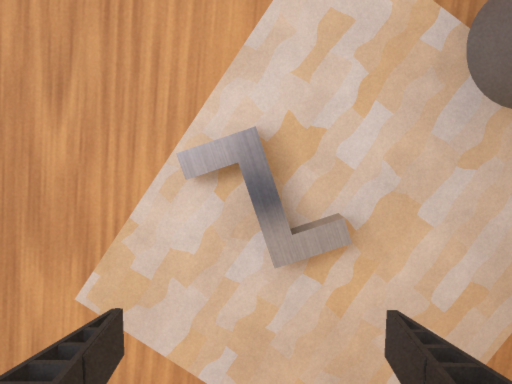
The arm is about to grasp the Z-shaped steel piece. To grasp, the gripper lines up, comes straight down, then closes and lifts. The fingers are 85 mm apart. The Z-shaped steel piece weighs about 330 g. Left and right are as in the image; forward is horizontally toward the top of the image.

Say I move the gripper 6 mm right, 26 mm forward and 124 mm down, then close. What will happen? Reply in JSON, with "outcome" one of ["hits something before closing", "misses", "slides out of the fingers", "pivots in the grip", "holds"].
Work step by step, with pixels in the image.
Open fingertips: [196, 198] and [333, 198]
Their height above the table: 9 mm
Way in: clear.
The fingers overlap it by 7 mm from their tips.
Width at the pads: 22 mm
Once gripped, the pads press on it head-on.
Weight: about 330 g
Center of mass: [265, 197], 1 mm horizontally from the middle of where it's gripped
The pads can hold that.
Answer: {"outcome": "holds"}
